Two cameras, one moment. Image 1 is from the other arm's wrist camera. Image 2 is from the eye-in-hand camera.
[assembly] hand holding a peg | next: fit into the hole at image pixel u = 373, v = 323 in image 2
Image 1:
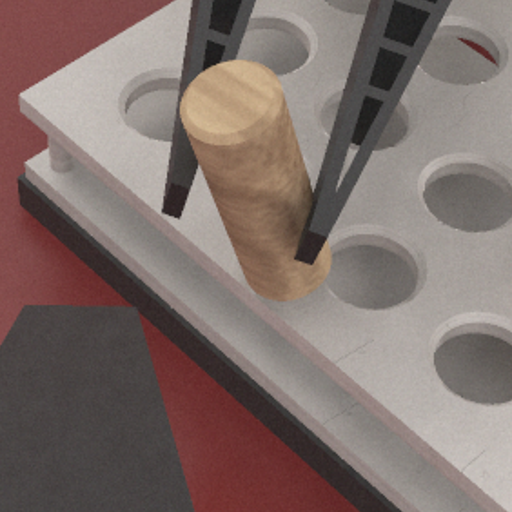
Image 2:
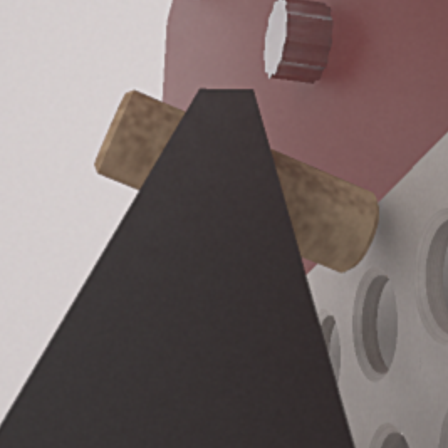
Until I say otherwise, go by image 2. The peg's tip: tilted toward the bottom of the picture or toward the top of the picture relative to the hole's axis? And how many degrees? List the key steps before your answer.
Tip at (360, 234)
30 mm back along its center line: (209, 170)
If it were straight, that would be at (198, 220)
The difference has a component of 50.8 px toward the top of the picture
At about 5.77 px/mm, that's 50.8 / 5.77 = 8.8 mm
Its back end leans asin(8.8 / 30) = 17° that way, so its tip points toward the bottom of the picture
Answer: down, 17°
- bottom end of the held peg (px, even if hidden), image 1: (288, 265)
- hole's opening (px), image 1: (371, 266)
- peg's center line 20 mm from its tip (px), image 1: (266, 203)
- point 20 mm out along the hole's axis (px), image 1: (386, 191)
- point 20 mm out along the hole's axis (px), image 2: (268, 317)
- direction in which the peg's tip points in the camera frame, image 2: [0.90, 0.39, 0.16]
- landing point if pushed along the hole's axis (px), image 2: (382, 236)
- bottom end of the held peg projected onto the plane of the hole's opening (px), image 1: (286, 280)
